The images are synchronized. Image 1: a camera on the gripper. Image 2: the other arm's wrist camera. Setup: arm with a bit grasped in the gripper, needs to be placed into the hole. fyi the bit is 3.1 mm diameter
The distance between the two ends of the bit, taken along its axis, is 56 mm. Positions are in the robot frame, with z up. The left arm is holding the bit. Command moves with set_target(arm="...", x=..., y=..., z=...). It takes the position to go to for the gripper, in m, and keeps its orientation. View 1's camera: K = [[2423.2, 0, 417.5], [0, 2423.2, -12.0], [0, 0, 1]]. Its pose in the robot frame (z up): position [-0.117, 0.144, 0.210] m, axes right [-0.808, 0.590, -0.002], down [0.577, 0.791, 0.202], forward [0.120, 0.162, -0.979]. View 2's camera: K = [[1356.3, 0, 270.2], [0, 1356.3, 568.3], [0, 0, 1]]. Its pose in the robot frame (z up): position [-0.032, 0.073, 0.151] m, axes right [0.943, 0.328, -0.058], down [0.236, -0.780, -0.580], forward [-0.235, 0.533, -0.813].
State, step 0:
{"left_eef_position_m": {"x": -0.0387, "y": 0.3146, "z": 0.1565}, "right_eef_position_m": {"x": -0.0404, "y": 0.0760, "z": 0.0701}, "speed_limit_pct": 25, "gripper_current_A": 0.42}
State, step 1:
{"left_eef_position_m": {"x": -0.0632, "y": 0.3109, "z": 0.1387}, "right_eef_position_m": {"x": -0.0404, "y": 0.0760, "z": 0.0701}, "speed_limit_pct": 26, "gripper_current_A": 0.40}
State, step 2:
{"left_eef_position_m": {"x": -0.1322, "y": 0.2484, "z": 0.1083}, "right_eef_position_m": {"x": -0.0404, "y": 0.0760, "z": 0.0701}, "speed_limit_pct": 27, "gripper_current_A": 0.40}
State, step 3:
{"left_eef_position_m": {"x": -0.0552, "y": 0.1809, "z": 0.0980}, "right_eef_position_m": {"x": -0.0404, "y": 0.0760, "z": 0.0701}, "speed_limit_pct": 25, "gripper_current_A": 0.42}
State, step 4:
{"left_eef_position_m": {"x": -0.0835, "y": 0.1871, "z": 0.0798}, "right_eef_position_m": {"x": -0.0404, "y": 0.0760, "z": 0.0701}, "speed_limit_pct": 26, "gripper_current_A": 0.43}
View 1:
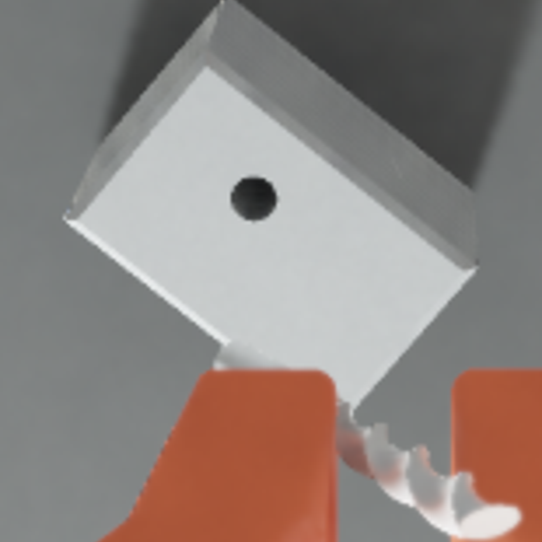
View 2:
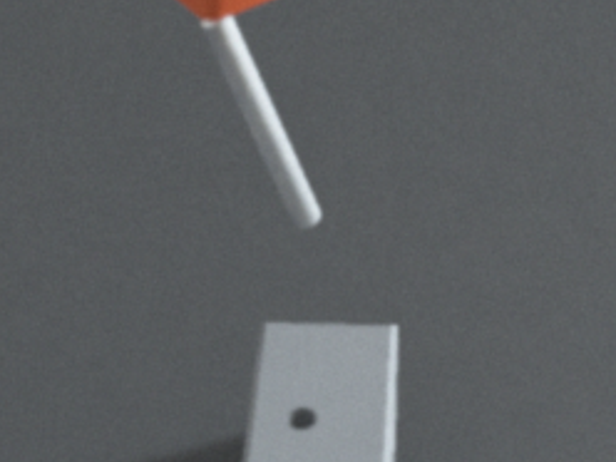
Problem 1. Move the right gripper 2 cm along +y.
set_target(arm="right", x=-0.0404, y=0.0960, z=0.0701)
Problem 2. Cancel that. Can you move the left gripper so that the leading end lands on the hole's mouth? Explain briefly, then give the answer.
Now at {"x": -0.0835, "y": 0.1871, "z": 0.0798}
Move by {"x": -0.0011, "y": -0.0027, "z": -0.0297}
x: -0.0835 - 0.0011 = -0.0846
y: 0.1871 - 0.0027 = 0.1844
z: 0.0798 - 0.0297 = 0.0501
Answer: set_target(arm="left", x=-0.0846, y=0.1844, z=0.0501)
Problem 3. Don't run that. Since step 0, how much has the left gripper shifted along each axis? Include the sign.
{"x": -0.0448, "y": -0.1275, "z": -0.0767}
